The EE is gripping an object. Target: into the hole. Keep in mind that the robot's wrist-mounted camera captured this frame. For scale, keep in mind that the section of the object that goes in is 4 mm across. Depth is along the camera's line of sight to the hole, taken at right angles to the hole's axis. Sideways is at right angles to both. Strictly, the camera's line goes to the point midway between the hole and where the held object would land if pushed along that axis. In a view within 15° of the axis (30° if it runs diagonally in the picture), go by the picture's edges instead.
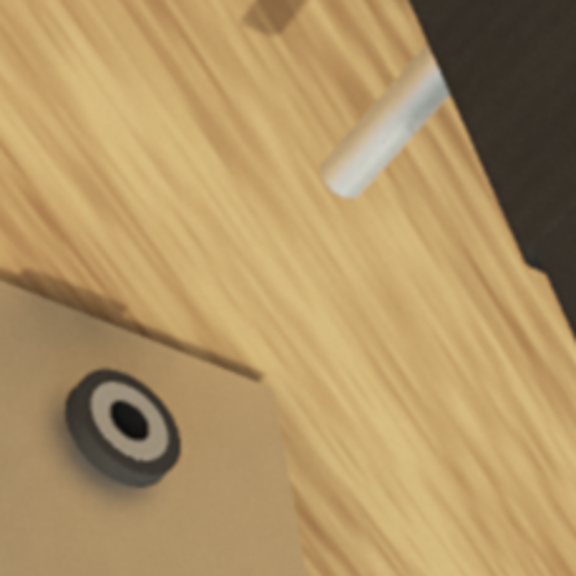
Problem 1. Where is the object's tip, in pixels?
(336, 183)
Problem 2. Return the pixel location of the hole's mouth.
(129, 420)
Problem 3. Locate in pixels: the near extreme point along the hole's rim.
(118, 431)
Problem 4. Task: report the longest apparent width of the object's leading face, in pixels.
35
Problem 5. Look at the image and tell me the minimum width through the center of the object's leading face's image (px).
17
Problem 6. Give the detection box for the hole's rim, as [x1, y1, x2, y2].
[108, 399, 150, 442]
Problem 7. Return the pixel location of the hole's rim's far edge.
(139, 409)
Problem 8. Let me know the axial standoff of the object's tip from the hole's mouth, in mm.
36.9
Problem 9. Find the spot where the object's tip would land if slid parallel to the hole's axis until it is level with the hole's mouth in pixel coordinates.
(101, 425)
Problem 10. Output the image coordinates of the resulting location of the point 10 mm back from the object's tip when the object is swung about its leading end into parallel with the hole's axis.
(410, 107)
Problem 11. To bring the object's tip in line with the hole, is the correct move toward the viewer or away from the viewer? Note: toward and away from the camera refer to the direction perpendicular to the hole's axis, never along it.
Away
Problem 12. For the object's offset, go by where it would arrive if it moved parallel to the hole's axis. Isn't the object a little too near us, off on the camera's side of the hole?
Yes
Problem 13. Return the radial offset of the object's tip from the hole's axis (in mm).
3.8
